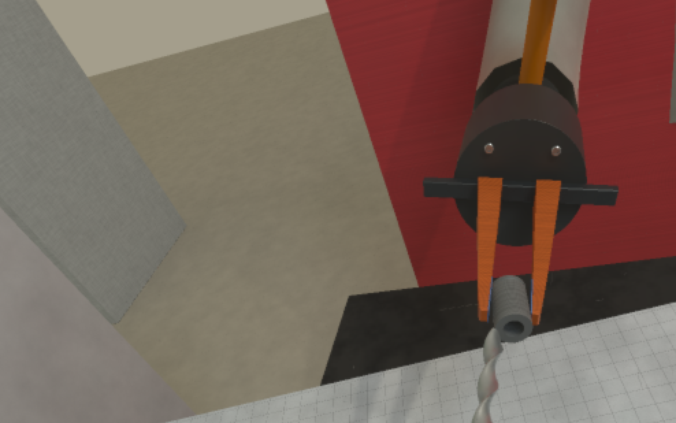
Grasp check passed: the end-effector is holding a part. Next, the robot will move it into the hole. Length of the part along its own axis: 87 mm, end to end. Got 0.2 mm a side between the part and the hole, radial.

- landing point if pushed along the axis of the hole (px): (495, 334)
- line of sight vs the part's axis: 42°
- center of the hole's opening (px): (513, 328)
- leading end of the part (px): (495, 335)
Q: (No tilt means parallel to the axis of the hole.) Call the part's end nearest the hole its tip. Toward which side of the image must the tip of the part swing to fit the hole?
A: Left
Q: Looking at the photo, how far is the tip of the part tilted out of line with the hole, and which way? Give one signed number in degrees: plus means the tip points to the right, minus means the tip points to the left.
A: 10°
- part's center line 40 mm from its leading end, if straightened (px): (504, 412)
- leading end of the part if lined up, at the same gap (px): (513, 329)
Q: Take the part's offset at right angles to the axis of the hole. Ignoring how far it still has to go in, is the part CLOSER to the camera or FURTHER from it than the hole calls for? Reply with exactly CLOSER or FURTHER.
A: FURTHER
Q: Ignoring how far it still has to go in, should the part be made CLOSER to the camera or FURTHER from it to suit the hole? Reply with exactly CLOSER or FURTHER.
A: CLOSER
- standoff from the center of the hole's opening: 0.5 mm
